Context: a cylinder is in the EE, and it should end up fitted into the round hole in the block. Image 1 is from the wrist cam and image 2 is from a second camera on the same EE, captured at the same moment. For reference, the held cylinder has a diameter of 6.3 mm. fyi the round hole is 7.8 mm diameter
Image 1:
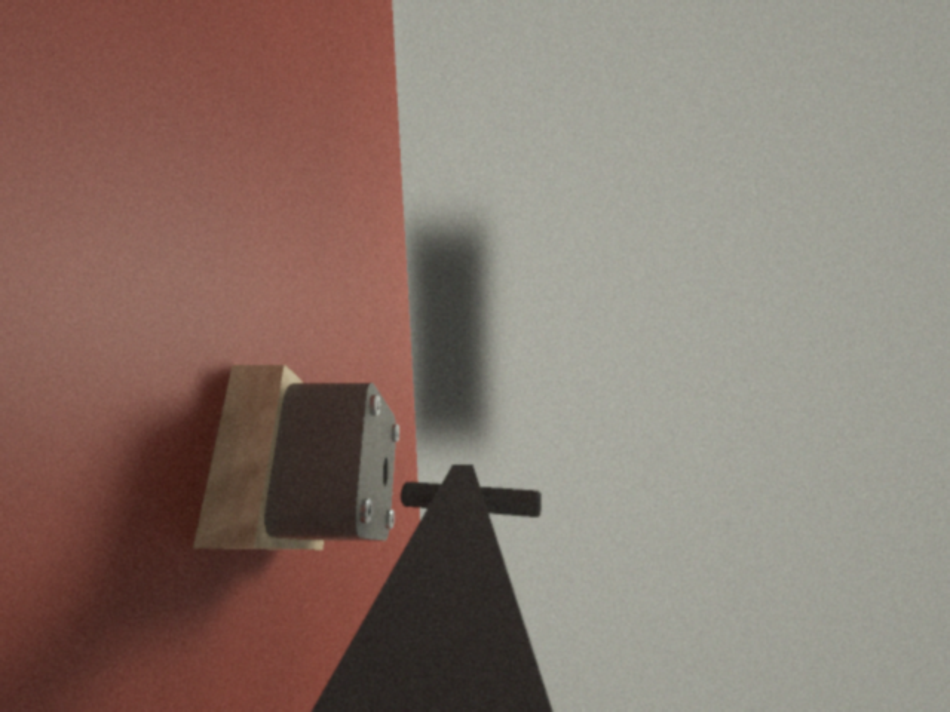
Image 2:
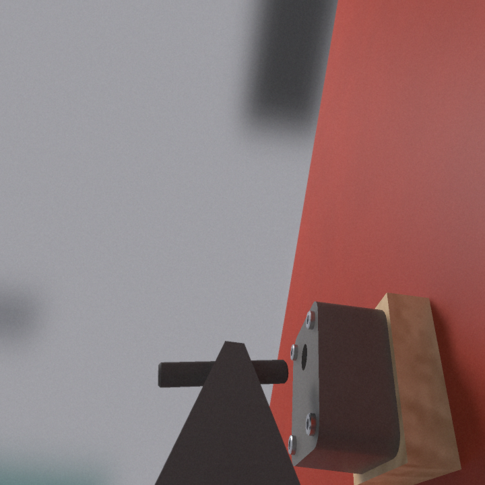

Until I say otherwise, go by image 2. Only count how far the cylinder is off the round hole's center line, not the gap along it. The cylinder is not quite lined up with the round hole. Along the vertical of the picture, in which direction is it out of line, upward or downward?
Downward
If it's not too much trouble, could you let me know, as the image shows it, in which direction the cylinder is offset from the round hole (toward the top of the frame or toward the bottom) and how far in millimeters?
Toward the bottom of the frame, 4.5 mm
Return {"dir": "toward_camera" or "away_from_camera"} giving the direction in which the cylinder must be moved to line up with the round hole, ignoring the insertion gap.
{"dir": "away_from_camera"}
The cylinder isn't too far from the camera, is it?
No, it isn't.
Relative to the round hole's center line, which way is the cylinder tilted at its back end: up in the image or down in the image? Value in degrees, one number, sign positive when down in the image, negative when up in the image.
+8
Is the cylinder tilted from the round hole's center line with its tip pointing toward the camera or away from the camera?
Away
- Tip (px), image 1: [403, 493]
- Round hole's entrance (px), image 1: [385, 471]
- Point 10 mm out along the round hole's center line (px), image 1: [422, 471]
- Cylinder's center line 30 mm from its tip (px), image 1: [523, 502]
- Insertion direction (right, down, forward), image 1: [-1.00, 0.01, 0.01]
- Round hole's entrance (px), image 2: [304, 357]
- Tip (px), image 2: [285, 371]
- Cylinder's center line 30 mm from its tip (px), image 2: [174, 374]
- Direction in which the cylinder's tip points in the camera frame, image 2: [0.98, 0.04, 0.21]
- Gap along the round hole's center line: 6.5 mm
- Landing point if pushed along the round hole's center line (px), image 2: [309, 374]
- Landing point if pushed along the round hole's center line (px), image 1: [378, 493]
